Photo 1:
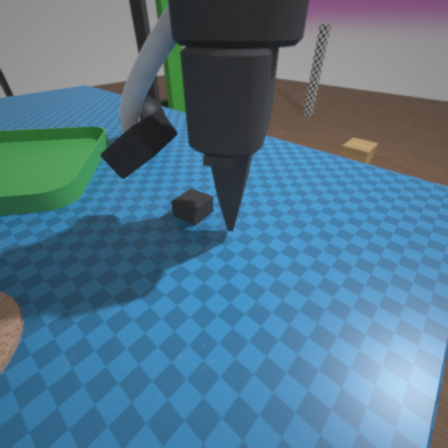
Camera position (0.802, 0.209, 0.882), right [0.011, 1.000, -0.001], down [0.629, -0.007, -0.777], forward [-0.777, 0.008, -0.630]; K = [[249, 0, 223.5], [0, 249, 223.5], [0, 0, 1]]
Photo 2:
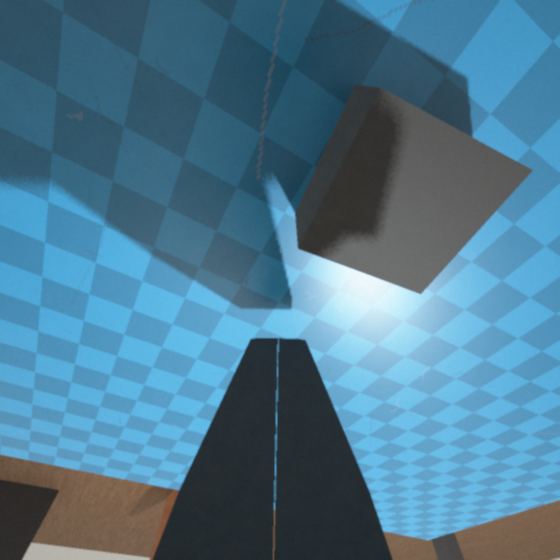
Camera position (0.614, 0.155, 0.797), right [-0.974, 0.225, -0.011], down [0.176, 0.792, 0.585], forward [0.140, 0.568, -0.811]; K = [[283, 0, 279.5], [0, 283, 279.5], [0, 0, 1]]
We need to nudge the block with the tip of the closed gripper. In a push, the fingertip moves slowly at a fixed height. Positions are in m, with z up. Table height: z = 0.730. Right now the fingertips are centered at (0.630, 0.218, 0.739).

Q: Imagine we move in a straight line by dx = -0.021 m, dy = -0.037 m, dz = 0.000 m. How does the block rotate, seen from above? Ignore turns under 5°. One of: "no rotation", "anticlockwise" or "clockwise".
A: clockwise

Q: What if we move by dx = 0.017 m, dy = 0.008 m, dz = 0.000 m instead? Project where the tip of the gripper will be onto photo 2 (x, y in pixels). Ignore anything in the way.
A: (232, 365)

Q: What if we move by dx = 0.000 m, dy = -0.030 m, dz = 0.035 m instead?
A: (225, 389)
